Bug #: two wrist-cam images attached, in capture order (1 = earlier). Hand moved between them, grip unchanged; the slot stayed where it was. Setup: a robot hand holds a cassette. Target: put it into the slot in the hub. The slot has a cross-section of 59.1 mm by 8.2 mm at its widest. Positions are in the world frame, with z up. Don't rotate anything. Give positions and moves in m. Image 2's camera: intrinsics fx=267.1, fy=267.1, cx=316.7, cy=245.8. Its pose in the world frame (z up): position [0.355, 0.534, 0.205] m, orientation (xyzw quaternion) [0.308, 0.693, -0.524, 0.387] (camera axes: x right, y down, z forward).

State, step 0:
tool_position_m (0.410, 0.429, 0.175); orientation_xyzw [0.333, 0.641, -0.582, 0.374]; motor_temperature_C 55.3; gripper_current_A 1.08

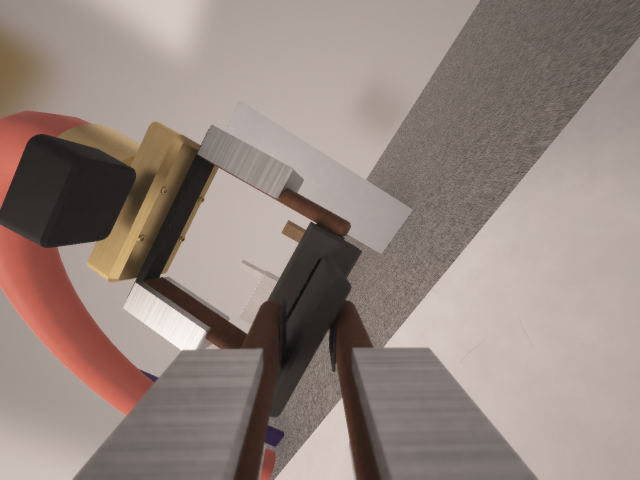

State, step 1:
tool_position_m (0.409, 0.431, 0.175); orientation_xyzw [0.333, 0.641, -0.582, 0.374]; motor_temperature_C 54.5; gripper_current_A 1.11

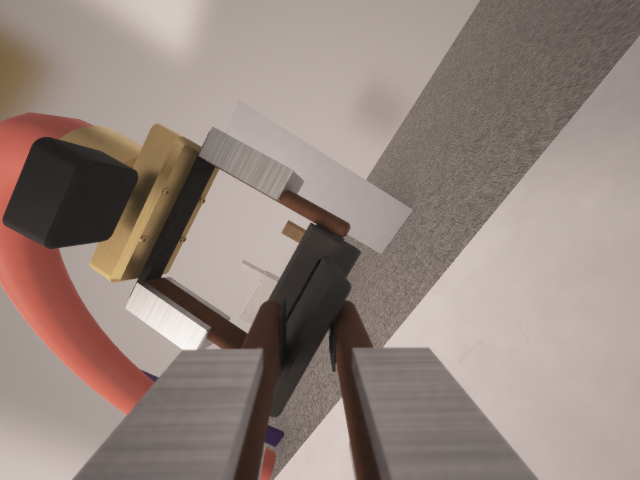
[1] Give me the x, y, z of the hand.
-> (0.409, 0.431, 0.175)

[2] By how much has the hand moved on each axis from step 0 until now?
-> (-0.001, 0.002, 0.000)

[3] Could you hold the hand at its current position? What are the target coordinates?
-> (0.409, 0.431, 0.175)
